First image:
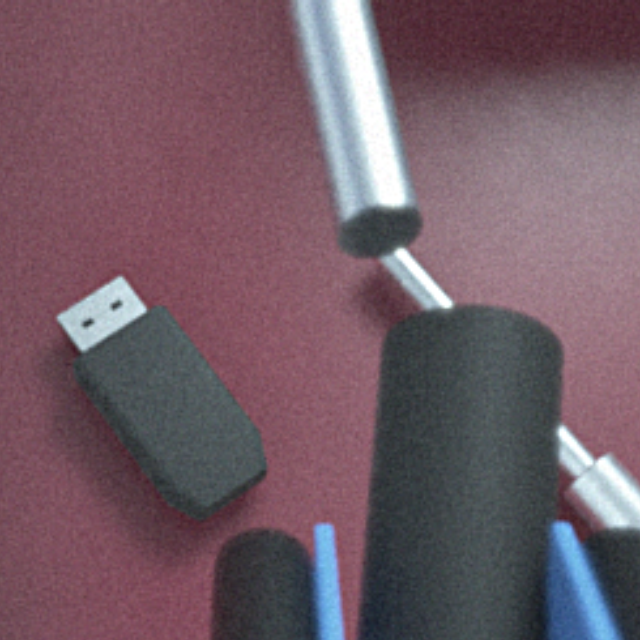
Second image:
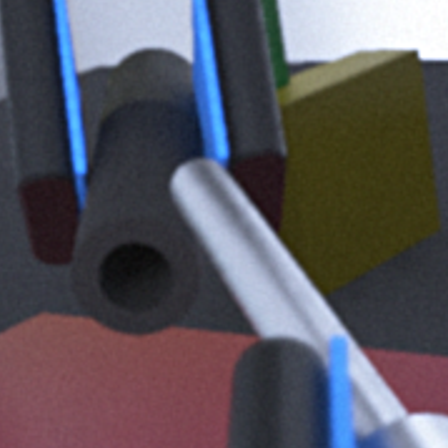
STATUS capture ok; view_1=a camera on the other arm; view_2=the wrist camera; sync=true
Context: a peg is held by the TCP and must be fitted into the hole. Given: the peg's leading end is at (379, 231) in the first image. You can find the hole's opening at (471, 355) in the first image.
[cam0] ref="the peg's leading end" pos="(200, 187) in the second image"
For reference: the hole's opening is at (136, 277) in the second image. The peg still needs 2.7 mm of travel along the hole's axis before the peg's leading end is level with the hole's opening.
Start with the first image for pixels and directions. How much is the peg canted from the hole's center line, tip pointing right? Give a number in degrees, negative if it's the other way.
15

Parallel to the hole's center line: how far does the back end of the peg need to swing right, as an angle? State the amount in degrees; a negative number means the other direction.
15

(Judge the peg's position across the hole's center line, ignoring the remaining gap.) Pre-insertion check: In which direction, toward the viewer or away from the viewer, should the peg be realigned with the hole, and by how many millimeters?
Away from the viewer, 10.5 mm

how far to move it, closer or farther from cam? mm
farther, 10.5 mm

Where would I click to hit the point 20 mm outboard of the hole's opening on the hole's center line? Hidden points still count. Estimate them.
(486, 128)

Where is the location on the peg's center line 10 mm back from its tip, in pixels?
(352, 113)

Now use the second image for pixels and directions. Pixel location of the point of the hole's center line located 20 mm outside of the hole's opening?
(126, 367)

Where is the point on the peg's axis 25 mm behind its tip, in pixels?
(274, 294)

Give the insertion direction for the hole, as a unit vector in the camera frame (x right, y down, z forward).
[-0.05, -0.52, 0.85]

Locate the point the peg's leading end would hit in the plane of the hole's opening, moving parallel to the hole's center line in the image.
(200, 177)

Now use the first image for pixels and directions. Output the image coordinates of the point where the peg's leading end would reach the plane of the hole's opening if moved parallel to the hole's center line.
(376, 265)
